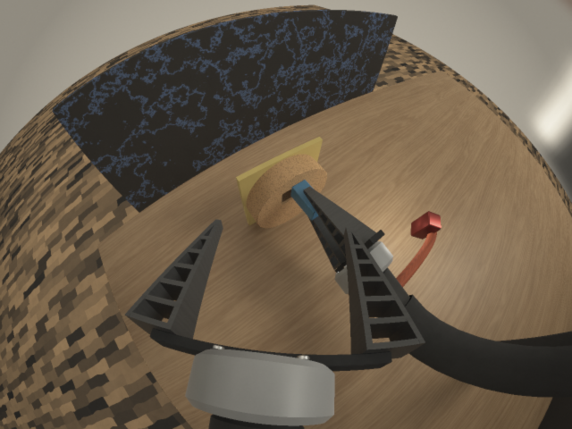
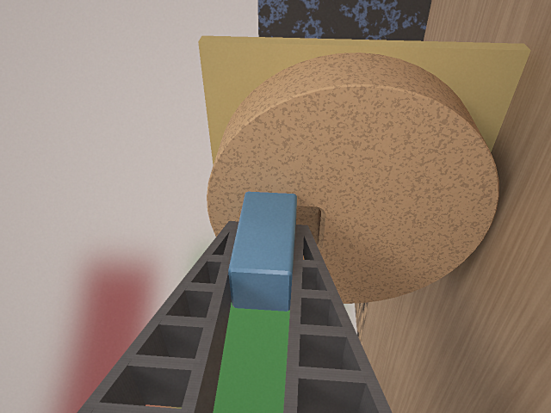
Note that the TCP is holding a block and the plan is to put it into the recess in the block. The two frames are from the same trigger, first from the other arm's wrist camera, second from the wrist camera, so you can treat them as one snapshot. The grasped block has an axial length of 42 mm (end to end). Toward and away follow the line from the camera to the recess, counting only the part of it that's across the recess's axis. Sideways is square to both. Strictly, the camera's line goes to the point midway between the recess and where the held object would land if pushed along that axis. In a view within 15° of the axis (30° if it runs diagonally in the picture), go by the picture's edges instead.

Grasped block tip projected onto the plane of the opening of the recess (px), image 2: (271, 210)
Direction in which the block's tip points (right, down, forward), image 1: [-0.59, -0.74, 0.34]
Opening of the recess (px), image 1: (290, 195)
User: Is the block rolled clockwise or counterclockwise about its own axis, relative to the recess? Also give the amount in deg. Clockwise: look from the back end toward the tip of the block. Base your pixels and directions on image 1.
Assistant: 0°
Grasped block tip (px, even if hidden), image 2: (271, 211)
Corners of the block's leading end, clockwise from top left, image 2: (247, 191), (295, 194), (293, 229), (249, 227)
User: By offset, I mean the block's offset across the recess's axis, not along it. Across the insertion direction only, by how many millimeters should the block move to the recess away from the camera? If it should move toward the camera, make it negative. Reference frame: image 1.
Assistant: +4 mm
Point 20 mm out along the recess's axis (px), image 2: (290, 265)
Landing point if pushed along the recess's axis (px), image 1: (297, 187)
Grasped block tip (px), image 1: (297, 187)
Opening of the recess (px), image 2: (292, 229)
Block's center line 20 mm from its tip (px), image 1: (307, 199)
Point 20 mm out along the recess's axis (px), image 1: (299, 206)
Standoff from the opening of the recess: 0 mm
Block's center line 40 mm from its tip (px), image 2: (261, 288)
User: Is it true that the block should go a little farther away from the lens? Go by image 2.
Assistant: Yes
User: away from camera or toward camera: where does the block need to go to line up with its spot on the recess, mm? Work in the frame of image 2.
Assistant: away from camera, 9 mm
